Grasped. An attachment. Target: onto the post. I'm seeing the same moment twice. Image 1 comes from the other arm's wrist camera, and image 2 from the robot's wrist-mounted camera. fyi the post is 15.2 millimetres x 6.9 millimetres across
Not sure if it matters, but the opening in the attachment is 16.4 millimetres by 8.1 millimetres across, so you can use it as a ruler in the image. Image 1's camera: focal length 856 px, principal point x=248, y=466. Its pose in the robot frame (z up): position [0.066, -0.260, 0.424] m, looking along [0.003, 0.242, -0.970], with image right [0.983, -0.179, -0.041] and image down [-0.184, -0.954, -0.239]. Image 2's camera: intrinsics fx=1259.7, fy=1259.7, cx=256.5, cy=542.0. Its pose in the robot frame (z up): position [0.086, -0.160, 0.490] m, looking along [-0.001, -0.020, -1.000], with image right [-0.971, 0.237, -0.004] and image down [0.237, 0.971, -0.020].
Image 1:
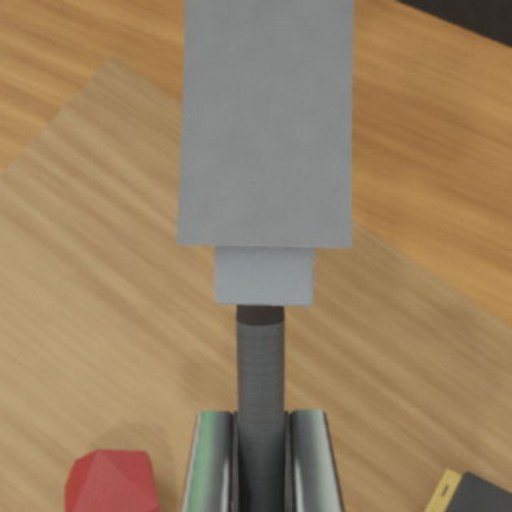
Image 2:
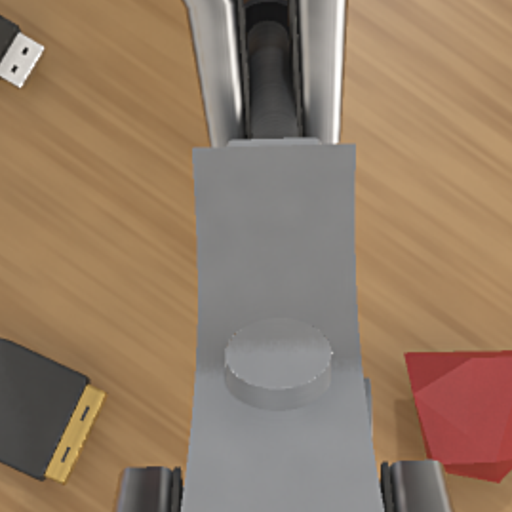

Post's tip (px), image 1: x=260, y=309
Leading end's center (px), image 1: x=265, y=286
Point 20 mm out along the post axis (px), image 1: x=259, y=162
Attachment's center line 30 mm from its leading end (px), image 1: x=270, y=41
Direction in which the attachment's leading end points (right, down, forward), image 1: [-0.01, 0.90, 0.43]
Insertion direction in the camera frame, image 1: [0.02, 0.89, 0.46]
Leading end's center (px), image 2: x=275, y=203
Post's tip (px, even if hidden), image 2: x=280, y=211
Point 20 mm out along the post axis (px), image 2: x=286, y=296
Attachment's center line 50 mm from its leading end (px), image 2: x=280, y=465
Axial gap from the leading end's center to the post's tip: 5 mm
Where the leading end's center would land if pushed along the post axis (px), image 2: x=273, y=186
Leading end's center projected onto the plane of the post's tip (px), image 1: x=265, y=318
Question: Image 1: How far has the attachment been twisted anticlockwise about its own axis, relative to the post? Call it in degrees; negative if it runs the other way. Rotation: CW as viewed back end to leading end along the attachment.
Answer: -2
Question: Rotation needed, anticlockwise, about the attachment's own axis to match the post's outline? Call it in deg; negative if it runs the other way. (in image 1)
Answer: 2
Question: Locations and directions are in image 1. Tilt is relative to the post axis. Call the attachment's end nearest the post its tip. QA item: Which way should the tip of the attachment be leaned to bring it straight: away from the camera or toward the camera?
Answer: The tip should be leaned 2° away from the camera.
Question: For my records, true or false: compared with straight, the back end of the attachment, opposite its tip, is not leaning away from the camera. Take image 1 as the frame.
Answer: False
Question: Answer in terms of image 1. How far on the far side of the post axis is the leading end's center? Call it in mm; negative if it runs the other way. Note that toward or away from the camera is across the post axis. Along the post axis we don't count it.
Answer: -4
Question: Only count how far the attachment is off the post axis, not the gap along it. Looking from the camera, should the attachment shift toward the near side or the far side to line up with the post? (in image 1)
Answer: Far side
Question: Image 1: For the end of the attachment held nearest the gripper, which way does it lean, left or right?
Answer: right
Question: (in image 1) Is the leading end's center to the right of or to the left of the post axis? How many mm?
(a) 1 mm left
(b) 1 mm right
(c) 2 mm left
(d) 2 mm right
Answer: b
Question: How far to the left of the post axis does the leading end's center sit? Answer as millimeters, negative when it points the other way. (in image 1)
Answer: -1
